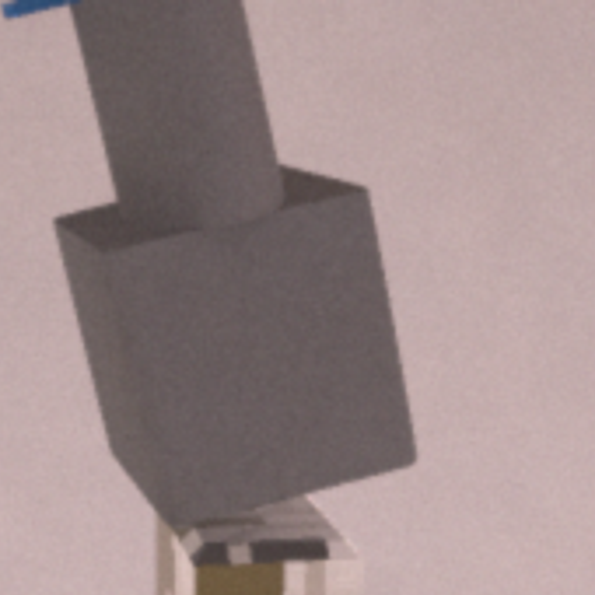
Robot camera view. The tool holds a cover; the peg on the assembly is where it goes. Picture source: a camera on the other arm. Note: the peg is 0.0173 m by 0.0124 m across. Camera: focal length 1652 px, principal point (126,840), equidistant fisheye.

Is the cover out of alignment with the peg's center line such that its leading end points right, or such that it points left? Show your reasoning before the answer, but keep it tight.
Leading end at (254,456)
30 mm back along its center line: (166,61)
If it were straight, that would be at (257,52)
The difference has a component of 90.2 px left
At about 14.38 px/mm, that's 90.2 / 14.38 = 6.3 mm
Its back end leans asin(6.3 / 30) = 12° that way, so its leading end points right
=> Right

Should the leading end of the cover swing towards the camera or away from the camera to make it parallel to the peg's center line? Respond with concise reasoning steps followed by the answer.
If it were straight, the cover would be seen about 76° from end-on
It's seen about 73° from end-on
Its back end leans 76 - 73 = 3° towards the camera, so its leading end points away from the camera
=> Towards

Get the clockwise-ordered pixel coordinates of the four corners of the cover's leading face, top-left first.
(108,452), (324,394), (424,464), (170,533)

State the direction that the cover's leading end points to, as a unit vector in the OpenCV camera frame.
[0.23, 0.85, 0.48]

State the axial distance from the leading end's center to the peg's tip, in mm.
4.5

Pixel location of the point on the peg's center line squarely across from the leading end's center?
(255,456)

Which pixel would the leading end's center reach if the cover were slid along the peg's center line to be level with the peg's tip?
(254,514)
